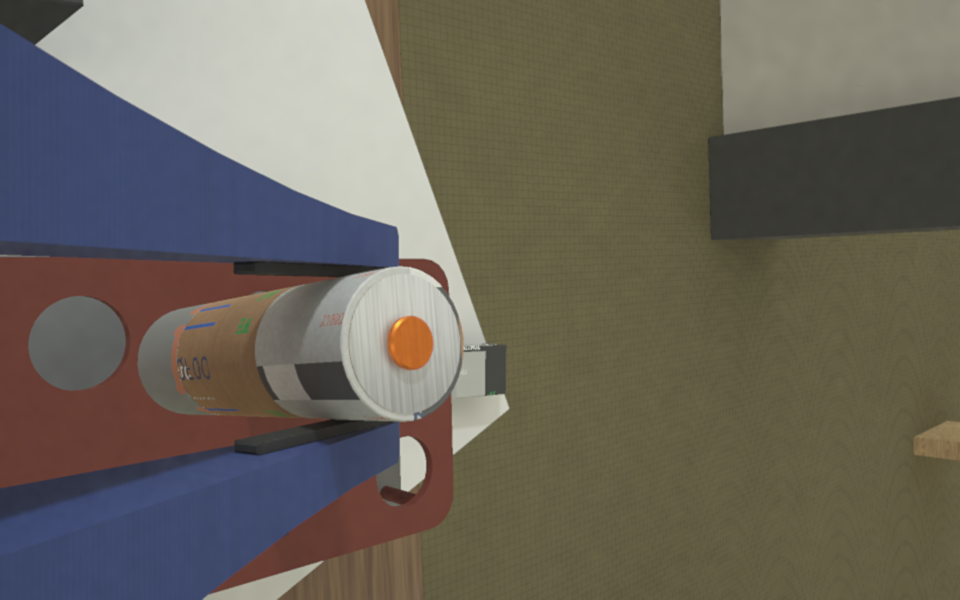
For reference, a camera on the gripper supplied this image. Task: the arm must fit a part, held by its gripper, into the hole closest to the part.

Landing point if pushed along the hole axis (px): (110, 349)
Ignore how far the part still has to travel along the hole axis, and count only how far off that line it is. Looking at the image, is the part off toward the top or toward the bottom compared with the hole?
It's off toward the bottom of the image.
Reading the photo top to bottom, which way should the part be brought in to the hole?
Toward the top
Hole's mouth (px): (81, 343)
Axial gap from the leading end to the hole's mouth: 45.4 mm
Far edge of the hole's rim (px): (129, 350)
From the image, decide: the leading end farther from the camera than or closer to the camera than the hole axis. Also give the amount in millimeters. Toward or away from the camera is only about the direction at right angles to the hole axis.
Farther, 6.7 mm
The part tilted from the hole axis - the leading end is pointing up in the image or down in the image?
Down
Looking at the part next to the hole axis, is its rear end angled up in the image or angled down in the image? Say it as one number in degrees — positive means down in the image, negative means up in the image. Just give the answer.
-5.1
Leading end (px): (190, 360)
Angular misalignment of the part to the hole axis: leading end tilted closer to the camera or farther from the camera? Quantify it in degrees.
Farther, 1.1°
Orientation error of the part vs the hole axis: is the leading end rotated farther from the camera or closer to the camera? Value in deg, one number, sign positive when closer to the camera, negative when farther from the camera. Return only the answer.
-1.1
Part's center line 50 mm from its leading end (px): (327, 349)
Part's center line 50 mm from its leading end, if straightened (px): (329, 379)
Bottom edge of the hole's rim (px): (72, 391)
